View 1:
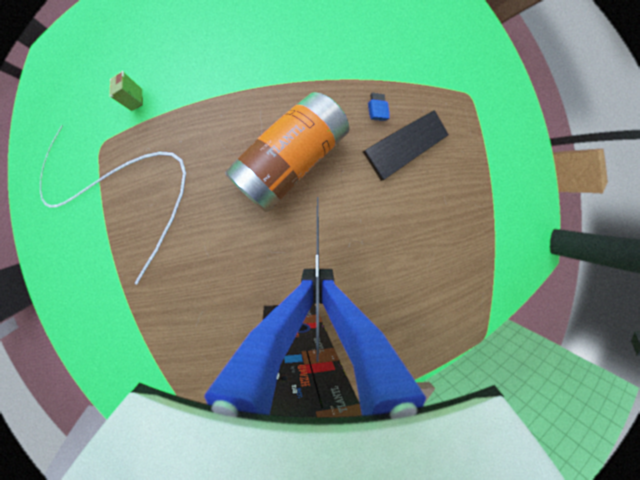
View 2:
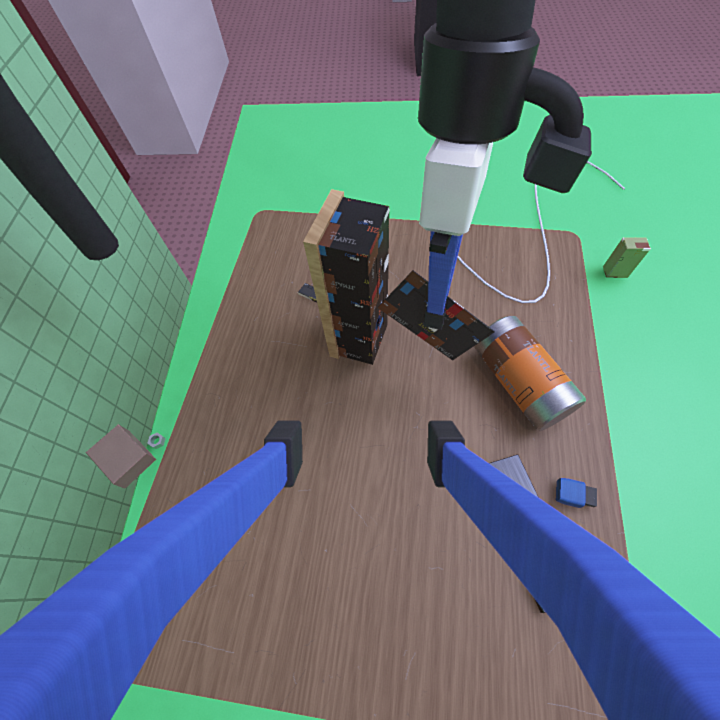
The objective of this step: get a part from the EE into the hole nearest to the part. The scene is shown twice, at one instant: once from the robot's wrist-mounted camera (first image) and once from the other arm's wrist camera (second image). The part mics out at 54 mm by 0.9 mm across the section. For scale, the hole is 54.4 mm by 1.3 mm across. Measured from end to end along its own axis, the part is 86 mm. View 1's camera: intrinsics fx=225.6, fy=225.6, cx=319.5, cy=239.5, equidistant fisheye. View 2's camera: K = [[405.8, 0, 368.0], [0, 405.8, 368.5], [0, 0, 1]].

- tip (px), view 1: (317, 354)
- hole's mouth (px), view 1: (313, 375)
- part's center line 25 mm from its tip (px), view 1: (317, 312)
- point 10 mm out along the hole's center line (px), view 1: (312, 363)
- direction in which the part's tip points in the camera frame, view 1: [0.00, 0.93, -0.36]
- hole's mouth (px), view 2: (377, 281)
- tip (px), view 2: (393, 289)
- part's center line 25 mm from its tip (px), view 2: (417, 307)
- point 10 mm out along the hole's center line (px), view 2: (388, 284)
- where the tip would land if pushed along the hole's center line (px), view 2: (375, 285)
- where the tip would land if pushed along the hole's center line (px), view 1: (318, 373)
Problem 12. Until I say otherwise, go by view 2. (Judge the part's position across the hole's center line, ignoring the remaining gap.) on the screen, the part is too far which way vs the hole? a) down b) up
a
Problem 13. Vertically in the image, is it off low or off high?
Low
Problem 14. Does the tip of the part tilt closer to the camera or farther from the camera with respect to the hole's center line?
closer
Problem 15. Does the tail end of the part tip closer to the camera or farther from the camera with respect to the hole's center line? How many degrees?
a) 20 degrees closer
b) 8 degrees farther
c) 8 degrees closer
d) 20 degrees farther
d
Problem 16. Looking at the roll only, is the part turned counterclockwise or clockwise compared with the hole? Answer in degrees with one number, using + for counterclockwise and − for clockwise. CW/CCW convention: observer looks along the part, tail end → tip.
-11
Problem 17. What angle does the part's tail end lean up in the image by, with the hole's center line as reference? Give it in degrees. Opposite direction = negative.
-22
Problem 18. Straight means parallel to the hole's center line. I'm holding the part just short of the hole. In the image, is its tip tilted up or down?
Up
